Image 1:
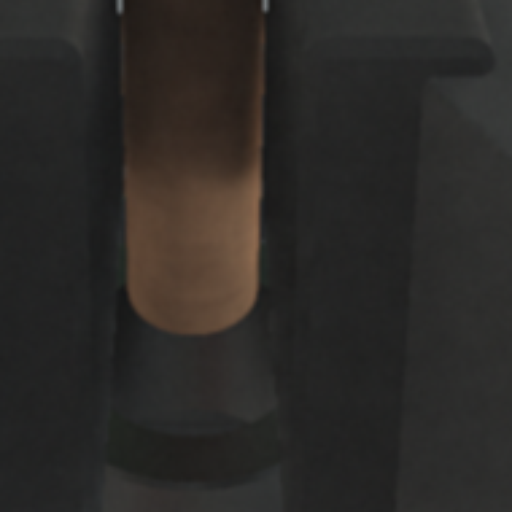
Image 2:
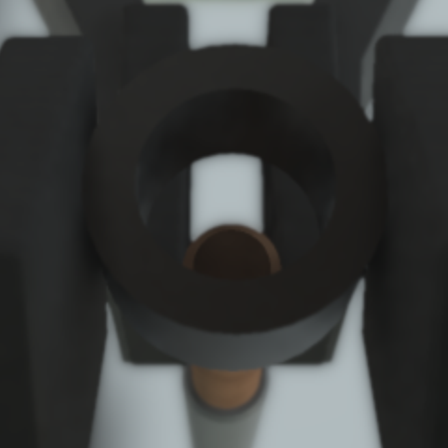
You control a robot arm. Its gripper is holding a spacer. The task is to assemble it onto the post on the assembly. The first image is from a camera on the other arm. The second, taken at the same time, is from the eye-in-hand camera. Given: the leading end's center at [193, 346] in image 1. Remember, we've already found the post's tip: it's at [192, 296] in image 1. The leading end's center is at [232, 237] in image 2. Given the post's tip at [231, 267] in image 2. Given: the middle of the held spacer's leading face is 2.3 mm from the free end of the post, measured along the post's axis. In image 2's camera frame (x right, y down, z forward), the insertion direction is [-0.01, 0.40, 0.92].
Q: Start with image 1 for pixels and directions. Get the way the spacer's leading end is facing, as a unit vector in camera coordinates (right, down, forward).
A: [0.00, -0.86, -0.51]
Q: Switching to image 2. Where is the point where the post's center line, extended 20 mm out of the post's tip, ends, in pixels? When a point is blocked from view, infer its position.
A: [236, 180]
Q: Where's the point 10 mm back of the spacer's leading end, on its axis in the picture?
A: [234, 194]
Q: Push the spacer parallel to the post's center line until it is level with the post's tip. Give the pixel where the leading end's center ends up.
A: [232, 246]
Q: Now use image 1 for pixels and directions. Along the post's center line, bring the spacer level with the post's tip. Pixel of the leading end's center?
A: [193, 317]
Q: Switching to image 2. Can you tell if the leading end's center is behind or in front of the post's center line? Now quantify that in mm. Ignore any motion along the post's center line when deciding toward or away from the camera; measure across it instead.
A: 2 mm behind
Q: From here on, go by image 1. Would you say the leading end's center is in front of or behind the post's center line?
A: in front
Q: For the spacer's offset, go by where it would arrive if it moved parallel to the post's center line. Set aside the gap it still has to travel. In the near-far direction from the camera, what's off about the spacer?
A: It's too near the camera.
